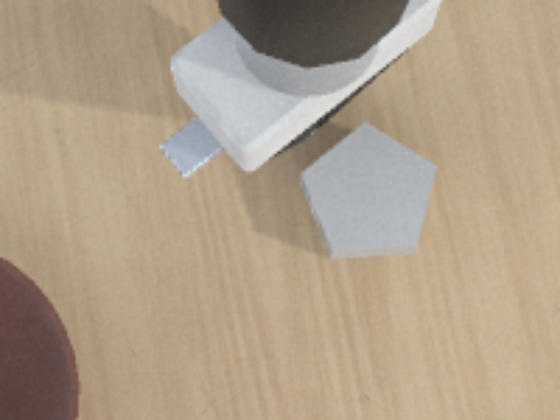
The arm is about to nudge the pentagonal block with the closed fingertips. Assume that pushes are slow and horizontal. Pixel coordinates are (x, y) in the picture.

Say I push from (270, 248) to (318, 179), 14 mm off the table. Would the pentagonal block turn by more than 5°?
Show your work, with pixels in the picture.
In the picture, it goes mostly up.
The center of mass is at (368, 196).
The push's line passes left of the center of mass.
Pushing up, left of the center of mass, turns it clockwise.
Answer: Yes
